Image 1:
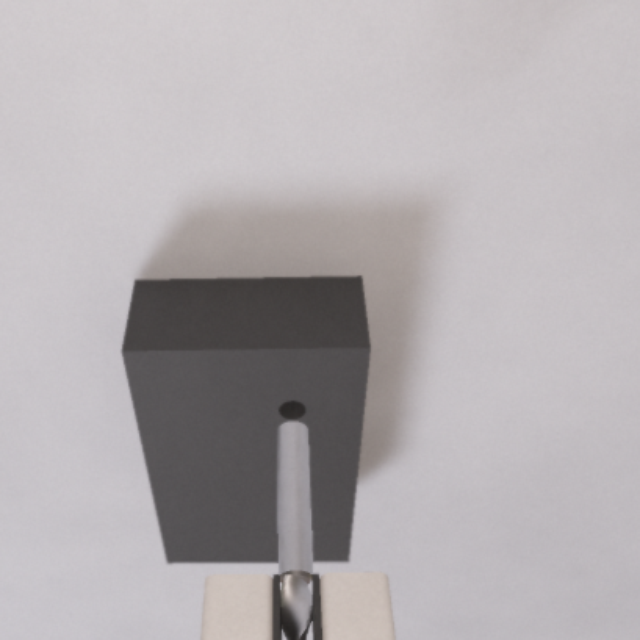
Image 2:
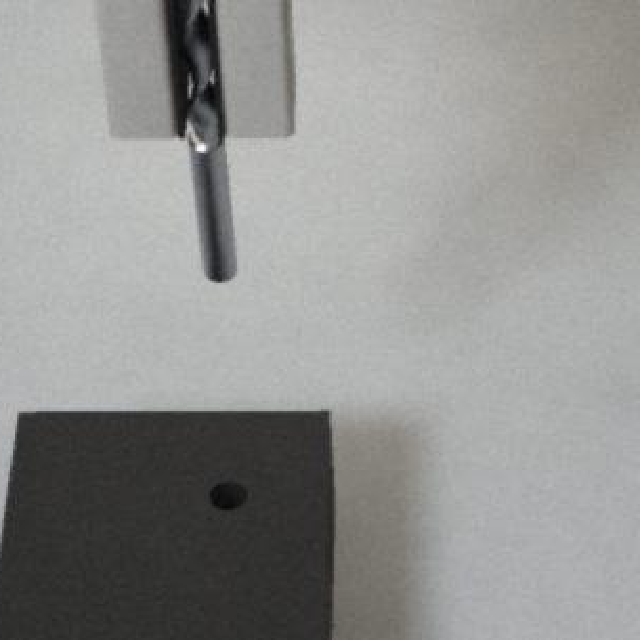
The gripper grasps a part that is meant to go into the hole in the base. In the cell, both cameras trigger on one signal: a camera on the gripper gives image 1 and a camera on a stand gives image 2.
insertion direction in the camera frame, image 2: [-0.03, 0.62, 0.79]
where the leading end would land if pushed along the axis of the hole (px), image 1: (290, 329)

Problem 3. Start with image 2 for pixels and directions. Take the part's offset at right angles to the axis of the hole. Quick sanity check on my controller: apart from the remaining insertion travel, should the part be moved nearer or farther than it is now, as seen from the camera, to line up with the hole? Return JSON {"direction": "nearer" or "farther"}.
{"direction": "nearer"}

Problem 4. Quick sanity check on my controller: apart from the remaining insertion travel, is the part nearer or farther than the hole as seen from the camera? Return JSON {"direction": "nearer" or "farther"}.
{"direction": "farther"}
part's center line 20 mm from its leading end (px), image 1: (295, 543)
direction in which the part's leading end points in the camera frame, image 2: [-0.03, 0.56, 0.83]

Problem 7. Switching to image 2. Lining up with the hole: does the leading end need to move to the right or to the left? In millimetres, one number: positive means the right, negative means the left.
-2

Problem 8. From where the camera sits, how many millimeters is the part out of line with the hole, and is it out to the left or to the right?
2 mm, to the right

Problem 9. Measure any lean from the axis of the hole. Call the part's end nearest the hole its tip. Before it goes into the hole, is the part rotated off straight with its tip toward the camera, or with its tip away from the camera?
It's rotated with its tip away from the camera.
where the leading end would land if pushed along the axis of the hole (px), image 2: (232, 387)
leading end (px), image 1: (292, 428)
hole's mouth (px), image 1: (292, 410)
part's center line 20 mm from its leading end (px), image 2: (209, 167)
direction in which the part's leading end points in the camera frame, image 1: [0.01, -0.79, 0.61]
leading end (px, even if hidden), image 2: (220, 272)
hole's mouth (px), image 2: (228, 495)
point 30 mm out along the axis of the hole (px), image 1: (295, 542)
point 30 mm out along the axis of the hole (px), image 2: (211, 342)

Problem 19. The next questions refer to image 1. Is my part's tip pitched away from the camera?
No.

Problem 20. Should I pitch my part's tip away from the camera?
Yes.

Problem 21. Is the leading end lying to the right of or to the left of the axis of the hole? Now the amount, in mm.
0 mm

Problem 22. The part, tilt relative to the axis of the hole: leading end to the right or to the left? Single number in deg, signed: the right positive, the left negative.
0.0
